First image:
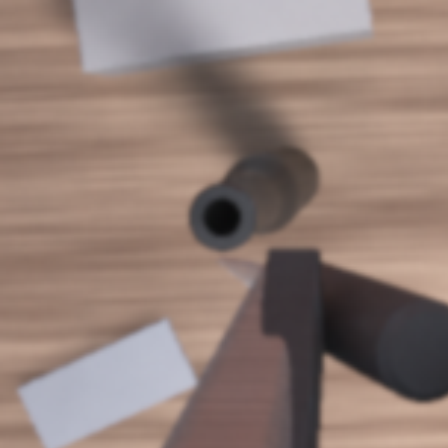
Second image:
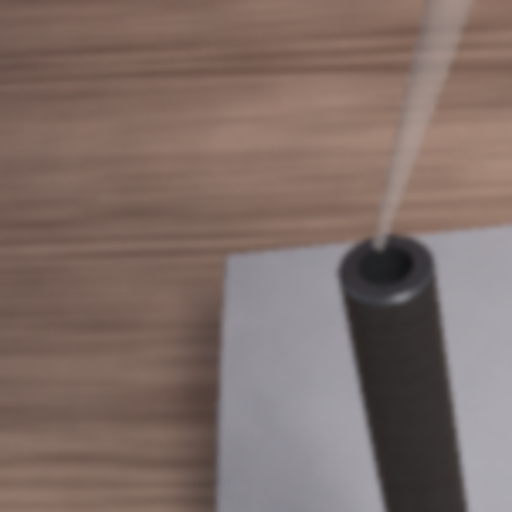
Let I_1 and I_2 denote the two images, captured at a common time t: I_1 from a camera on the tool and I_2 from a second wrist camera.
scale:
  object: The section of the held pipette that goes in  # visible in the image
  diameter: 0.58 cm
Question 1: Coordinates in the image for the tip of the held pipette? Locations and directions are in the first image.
[220, 259]
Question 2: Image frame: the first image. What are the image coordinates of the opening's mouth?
[222, 217]
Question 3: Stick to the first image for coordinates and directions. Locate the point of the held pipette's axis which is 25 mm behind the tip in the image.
[256, 275]
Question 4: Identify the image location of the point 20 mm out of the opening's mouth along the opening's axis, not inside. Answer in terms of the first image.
[206, 227]
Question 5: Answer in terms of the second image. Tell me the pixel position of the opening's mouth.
[385, 265]
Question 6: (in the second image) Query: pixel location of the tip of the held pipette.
[377, 245]
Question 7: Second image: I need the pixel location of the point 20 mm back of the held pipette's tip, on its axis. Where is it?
[418, 102]
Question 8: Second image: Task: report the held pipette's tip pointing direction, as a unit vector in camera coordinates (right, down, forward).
[-0.31, 0.72, 0.63]
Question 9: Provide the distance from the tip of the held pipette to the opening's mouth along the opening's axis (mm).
8.8
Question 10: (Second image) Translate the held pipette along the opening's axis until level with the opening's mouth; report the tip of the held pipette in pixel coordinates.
[387, 303]
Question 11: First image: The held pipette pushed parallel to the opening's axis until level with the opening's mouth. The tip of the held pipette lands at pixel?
[226, 254]
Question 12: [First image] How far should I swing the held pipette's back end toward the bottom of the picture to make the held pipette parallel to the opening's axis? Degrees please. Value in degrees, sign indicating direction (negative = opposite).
0
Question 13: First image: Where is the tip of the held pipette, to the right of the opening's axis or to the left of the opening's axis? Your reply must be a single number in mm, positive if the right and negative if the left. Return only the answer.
+0.7
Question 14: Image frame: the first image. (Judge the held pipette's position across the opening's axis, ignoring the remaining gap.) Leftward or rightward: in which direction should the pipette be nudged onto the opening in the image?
Leftward
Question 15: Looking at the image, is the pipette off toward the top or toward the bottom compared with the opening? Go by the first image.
It's off toward the bottom of the image.
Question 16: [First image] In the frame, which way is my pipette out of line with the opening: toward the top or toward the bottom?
bottom
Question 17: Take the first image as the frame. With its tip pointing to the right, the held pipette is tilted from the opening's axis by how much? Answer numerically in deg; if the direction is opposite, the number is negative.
-18
